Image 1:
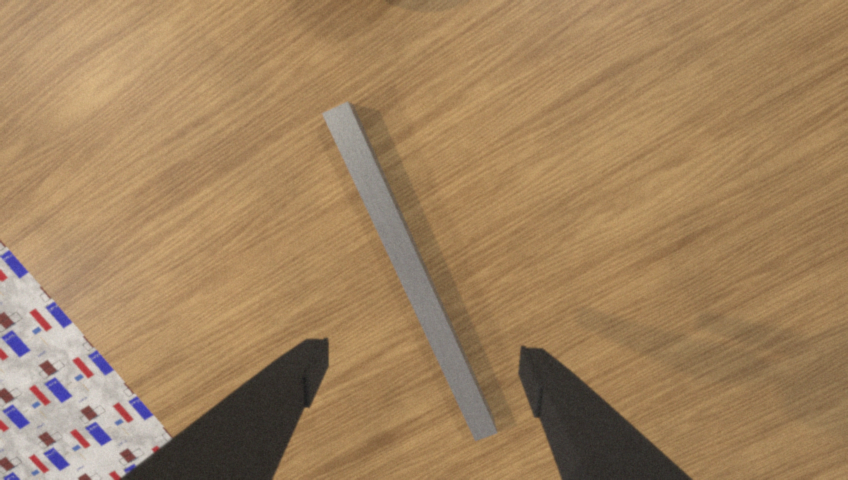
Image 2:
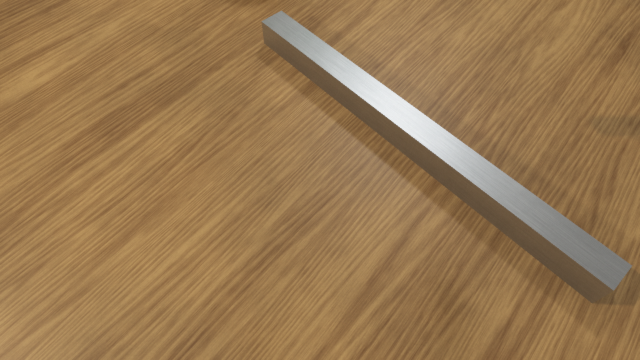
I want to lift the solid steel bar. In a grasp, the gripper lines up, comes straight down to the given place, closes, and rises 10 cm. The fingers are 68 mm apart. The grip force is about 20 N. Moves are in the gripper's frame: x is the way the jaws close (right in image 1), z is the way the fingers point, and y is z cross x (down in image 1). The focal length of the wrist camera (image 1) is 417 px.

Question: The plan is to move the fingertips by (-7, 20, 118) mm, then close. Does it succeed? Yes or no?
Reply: No

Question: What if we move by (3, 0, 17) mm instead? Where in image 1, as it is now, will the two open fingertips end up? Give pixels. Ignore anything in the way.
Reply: (346, 330) and (517, 337)

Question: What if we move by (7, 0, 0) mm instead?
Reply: (347, 352) and (537, 360)
